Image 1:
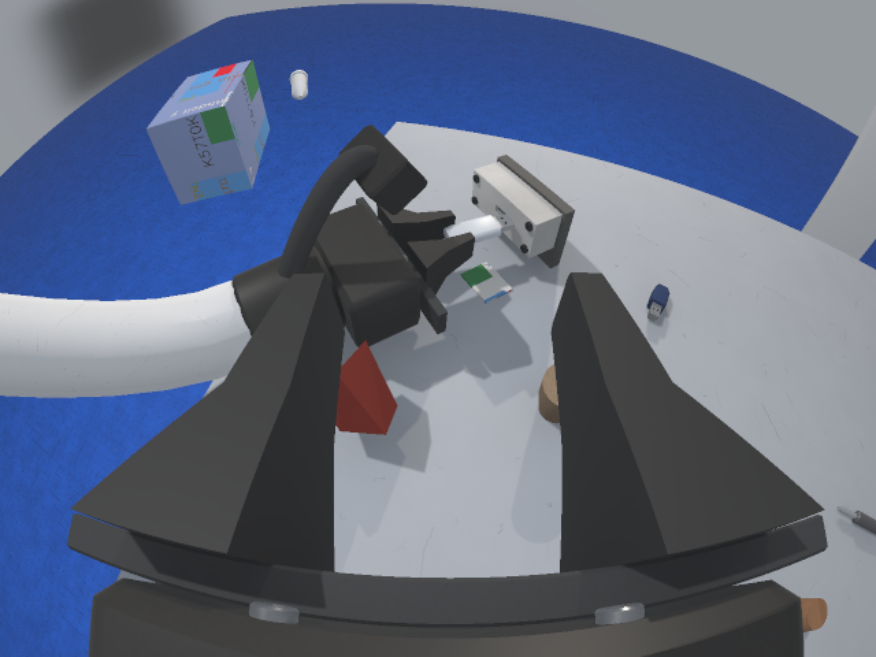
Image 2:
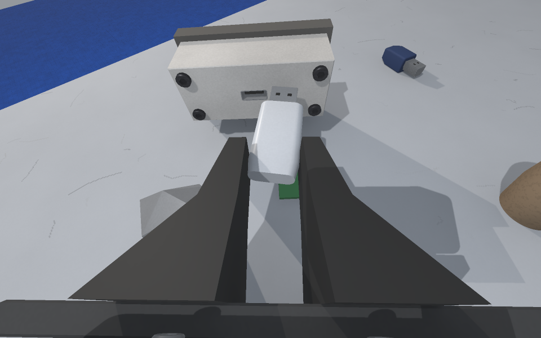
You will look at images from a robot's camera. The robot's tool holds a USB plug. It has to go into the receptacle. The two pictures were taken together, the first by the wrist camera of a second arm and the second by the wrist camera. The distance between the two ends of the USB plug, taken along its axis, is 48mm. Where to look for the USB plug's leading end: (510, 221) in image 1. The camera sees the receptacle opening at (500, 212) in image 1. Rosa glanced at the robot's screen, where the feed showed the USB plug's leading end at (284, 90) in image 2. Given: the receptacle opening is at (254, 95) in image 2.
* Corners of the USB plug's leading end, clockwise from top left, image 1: (506, 213), (515, 224), (514, 228), (505, 218)
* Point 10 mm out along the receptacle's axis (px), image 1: (489, 216)
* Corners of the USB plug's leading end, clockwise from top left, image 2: (272, 85), (298, 87), (297, 95), (272, 93)
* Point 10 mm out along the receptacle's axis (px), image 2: (253, 108)
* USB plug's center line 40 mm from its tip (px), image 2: (274, 159)
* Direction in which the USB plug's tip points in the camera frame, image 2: [0.14, -0.83, 0.54]
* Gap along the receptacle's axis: 3.6 mm
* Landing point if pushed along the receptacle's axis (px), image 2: (284, 85)
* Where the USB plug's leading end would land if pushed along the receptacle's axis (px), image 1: (514, 219)

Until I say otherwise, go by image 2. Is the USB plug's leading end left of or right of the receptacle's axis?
Right

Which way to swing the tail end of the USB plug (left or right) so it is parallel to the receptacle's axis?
Right

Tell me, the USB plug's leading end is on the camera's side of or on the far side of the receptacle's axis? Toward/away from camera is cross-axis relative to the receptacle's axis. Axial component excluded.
Camera's side

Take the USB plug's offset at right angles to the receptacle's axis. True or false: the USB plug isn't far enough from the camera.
True

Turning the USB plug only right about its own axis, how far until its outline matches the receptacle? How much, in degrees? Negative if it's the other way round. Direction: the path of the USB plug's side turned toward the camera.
-2

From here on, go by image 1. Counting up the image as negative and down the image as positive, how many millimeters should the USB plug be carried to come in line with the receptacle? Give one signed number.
-8.3 mm

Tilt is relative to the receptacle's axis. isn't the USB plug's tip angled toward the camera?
yes
